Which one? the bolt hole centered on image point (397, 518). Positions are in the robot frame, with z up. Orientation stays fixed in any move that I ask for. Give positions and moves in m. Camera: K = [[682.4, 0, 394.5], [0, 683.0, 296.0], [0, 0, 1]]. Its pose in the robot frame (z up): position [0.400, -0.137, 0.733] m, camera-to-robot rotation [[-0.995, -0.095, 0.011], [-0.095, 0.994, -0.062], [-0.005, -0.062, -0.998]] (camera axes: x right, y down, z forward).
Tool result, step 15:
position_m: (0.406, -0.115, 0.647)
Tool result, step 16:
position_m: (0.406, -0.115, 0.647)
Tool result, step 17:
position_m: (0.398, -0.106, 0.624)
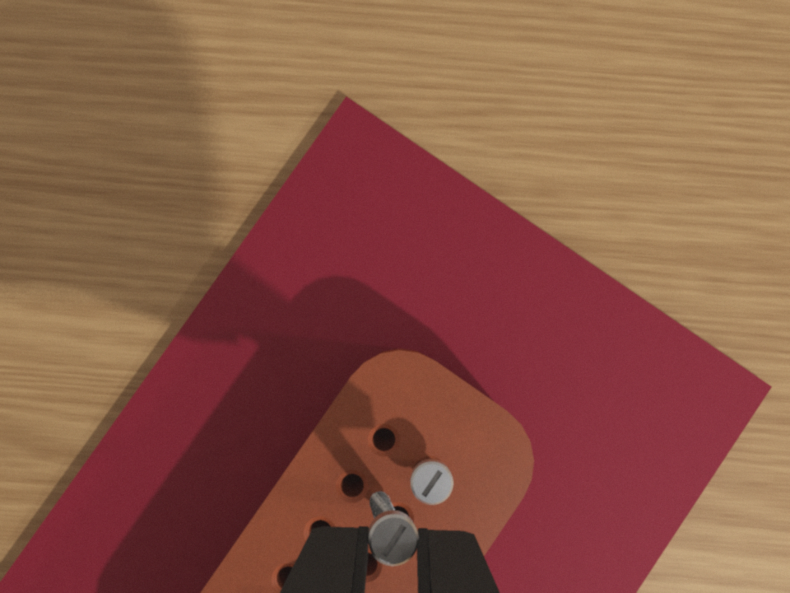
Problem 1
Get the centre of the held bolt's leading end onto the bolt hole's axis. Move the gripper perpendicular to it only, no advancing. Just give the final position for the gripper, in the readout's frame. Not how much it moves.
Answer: (0.394, -0.103, 0.624)
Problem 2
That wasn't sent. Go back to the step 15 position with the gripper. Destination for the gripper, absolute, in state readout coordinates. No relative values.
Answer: (0.406, -0.115, 0.647)
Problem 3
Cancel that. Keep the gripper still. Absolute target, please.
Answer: (0.398, -0.106, 0.624)
